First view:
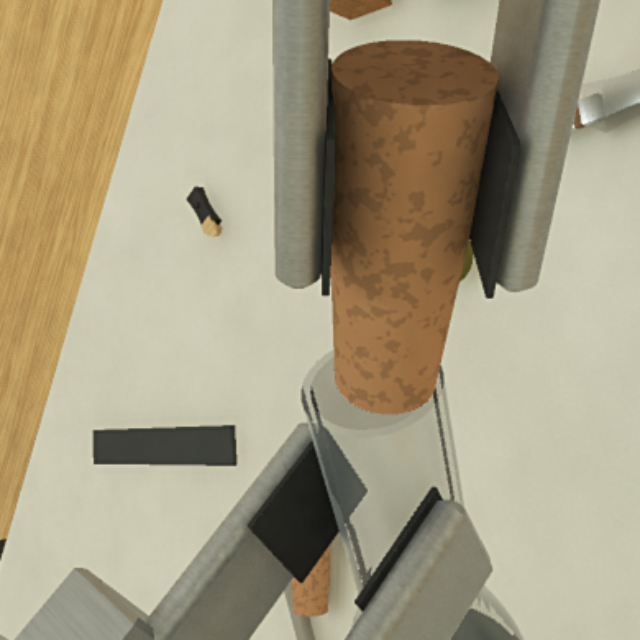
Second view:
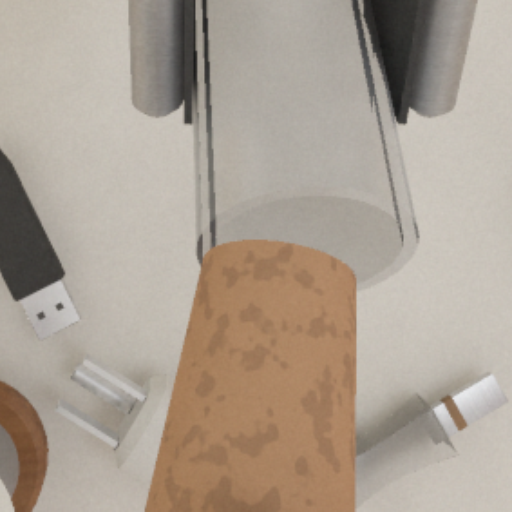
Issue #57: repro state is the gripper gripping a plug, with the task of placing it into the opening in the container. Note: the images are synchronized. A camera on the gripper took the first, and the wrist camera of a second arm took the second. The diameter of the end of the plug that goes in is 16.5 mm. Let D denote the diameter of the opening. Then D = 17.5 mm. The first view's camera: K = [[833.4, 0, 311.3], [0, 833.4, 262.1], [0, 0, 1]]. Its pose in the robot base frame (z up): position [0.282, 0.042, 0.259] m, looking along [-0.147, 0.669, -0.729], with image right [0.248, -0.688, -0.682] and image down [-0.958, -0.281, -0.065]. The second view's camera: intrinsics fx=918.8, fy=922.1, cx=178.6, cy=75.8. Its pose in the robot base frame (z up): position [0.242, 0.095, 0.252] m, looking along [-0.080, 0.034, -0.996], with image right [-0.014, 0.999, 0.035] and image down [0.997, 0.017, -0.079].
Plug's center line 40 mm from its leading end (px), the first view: (410, 108)
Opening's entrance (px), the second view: (306, 249)
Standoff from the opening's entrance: 2 mm
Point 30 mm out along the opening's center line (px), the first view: (330, 201)

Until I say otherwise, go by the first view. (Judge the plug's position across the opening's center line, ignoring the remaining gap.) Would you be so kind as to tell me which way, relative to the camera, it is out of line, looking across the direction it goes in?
Toward the camera

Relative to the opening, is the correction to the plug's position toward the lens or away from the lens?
Away from the lens
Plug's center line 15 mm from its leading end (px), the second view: (258, 446)
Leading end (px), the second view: (278, 272)
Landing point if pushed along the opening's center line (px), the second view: (276, 250)
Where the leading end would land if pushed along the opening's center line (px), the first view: (387, 389)

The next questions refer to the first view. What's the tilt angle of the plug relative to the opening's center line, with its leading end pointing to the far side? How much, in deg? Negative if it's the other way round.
2

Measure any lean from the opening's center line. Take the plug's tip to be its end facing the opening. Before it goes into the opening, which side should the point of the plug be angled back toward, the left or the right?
It should be angled back toward the right.

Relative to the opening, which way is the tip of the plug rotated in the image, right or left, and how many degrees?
Left, 13 degrees
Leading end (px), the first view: (385, 377)
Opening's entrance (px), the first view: (371, 383)
